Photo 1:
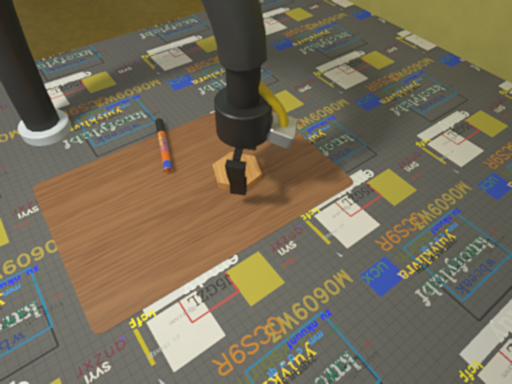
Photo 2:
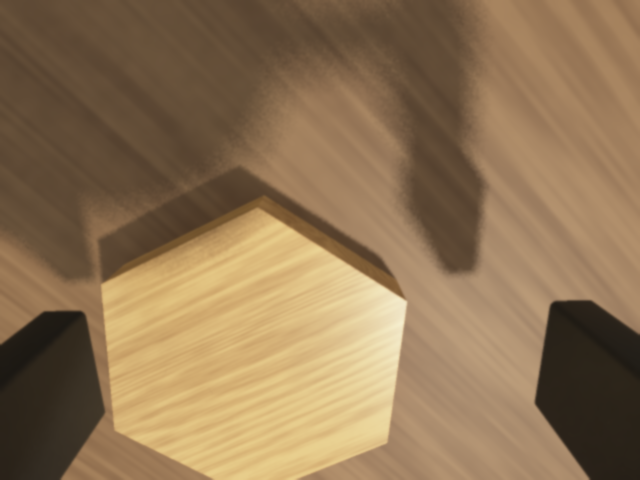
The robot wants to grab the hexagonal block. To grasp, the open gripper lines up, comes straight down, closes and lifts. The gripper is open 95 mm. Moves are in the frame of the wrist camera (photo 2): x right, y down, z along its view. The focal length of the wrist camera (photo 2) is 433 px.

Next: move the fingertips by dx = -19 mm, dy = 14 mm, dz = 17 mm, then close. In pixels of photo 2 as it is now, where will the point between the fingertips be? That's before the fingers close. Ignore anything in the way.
[245, 394]

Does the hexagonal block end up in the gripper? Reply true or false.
false

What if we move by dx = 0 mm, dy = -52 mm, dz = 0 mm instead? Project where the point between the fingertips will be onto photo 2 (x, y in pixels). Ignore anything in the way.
[319, 115]

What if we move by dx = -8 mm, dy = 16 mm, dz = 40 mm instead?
[292, 374]
